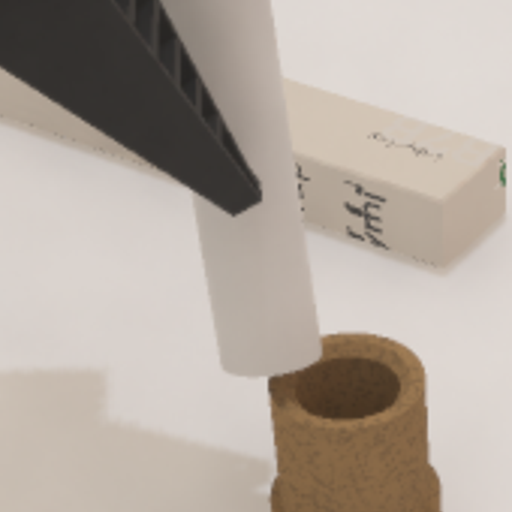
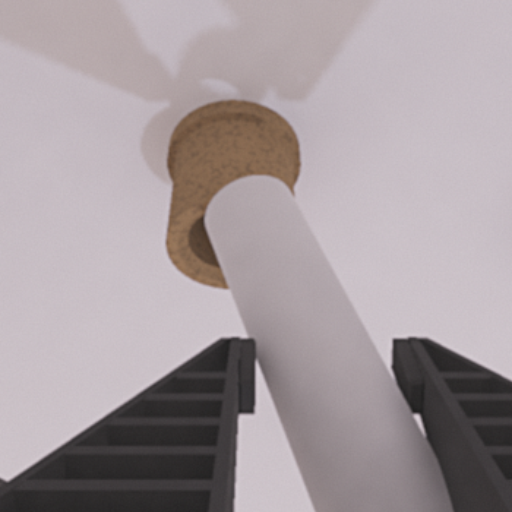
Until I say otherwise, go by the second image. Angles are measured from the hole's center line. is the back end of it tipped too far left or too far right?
right
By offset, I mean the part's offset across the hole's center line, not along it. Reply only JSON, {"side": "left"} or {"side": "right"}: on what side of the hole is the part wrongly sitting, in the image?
{"side": "right"}
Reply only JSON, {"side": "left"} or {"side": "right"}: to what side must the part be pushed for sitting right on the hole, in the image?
{"side": "left"}
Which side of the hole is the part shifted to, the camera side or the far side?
The camera side, 13.1 mm.
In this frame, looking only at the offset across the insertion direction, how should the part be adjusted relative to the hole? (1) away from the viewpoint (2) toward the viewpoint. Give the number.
1
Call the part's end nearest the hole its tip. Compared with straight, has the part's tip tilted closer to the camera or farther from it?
Farther from the camera.
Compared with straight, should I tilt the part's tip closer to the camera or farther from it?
Closer to the camera.
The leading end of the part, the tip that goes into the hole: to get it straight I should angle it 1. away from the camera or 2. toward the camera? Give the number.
2
